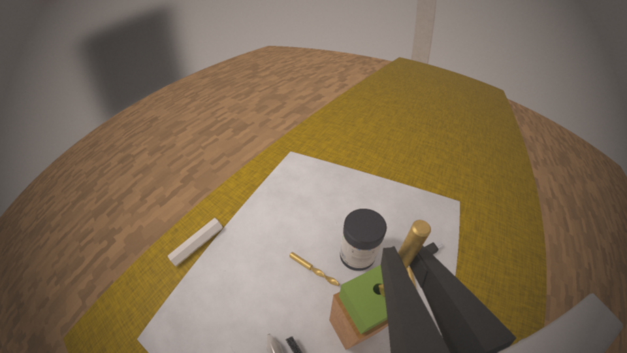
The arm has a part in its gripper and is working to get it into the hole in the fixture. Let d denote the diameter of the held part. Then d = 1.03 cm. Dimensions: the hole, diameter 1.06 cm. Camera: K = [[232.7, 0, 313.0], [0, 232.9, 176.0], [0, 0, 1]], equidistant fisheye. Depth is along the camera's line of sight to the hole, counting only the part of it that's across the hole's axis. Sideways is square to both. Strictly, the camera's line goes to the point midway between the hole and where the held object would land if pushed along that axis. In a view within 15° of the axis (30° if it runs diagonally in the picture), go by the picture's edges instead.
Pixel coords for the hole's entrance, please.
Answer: (379, 289)
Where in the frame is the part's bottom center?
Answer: (382, 291)
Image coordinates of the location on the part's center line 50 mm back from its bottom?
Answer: (399, 265)
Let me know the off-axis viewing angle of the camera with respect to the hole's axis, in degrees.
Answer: 23°
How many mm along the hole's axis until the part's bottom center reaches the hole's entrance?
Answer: 2.8 mm
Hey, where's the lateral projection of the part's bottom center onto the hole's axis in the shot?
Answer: (379, 287)
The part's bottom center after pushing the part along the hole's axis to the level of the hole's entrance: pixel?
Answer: (381, 292)
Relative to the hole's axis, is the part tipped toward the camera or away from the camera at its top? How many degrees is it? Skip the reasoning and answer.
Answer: 0°
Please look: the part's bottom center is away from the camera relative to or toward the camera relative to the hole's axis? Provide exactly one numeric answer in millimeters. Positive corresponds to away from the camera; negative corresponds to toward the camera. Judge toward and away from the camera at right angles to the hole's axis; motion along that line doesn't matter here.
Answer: -1.3
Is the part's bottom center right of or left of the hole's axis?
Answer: right
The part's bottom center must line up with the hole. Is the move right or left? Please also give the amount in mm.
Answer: left, 3.4 mm
